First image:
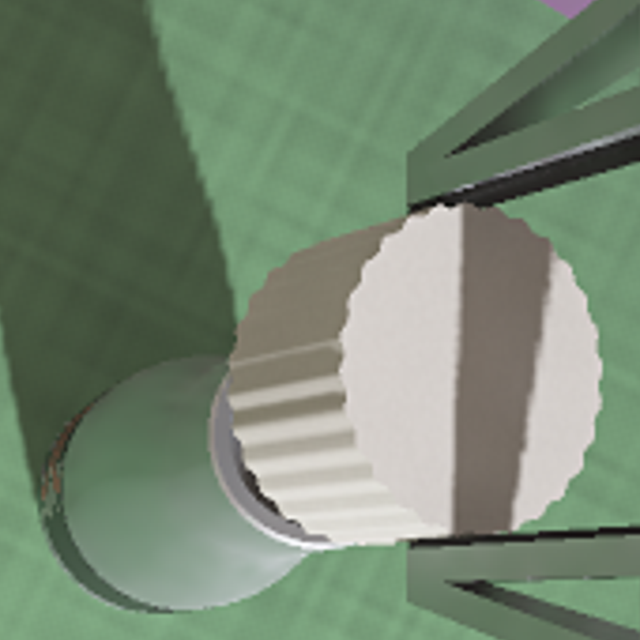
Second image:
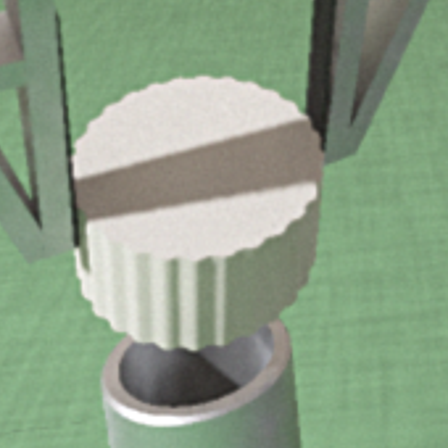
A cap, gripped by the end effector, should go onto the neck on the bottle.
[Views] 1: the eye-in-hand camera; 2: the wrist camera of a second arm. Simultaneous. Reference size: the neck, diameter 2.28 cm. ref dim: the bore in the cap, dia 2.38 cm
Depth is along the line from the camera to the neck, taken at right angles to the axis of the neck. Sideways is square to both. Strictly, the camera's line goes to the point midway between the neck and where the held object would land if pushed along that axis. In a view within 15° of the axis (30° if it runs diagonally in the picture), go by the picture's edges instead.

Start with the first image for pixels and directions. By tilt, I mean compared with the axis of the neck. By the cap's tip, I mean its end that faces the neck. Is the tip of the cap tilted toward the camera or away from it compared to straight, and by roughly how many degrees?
Toward the camera, 19°
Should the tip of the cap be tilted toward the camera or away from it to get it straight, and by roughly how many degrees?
Away from the camera, 19°
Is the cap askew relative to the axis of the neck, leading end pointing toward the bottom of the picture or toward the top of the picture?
Up
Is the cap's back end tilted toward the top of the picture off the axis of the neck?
No
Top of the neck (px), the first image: [323, 434]
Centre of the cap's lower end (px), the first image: [355, 392]
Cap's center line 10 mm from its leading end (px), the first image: [434, 377]
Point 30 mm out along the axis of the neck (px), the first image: [446, 388]
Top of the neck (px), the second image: [197, 354]
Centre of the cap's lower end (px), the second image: [199, 246]
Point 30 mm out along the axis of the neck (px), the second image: [169, 125]
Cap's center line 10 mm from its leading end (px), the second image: [199, 187]
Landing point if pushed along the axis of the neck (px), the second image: [211, 340]
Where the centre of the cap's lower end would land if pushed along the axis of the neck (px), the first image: [308, 412]
